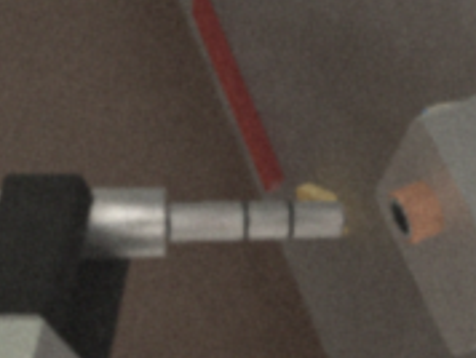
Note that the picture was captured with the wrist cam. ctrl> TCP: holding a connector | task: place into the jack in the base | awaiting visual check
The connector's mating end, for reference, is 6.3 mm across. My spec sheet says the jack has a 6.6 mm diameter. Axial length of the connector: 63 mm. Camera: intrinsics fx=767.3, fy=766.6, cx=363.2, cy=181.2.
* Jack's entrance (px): [400, 218]
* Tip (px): [342, 218]

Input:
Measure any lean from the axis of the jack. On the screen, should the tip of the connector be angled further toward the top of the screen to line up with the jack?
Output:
Yes

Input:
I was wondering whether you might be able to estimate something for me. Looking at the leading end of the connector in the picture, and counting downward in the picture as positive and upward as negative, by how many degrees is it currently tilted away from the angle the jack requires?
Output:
+20°
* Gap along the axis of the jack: 12 mm

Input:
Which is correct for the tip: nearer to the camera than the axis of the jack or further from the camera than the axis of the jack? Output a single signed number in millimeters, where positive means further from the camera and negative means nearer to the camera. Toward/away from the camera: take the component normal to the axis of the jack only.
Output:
-6

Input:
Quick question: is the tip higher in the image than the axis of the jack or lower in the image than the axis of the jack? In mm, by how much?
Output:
Higher, 4 mm

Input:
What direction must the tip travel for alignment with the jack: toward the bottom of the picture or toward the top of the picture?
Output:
Down
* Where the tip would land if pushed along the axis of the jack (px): [403, 195]
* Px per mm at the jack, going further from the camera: 1.8
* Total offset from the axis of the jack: 7 mm
